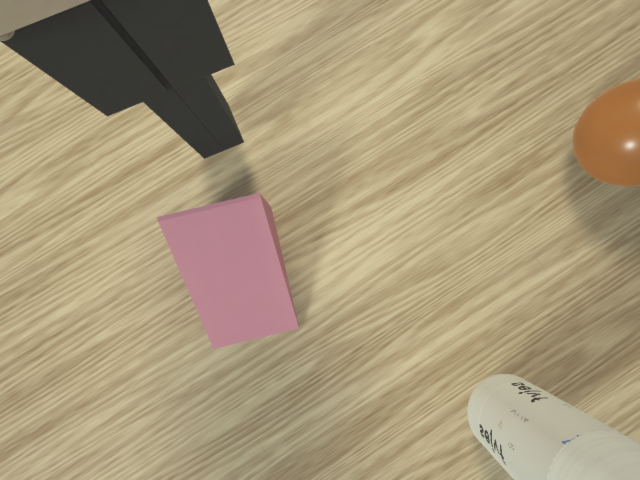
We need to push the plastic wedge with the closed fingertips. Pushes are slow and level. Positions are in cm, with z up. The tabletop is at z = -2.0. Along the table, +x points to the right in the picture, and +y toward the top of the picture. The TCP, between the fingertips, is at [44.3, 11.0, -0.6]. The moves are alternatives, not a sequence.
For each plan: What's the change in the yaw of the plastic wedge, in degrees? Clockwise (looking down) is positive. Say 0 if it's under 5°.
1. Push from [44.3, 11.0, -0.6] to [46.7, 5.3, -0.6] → 19
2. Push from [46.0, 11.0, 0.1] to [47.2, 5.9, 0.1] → 29
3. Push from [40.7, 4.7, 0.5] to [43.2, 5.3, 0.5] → 8
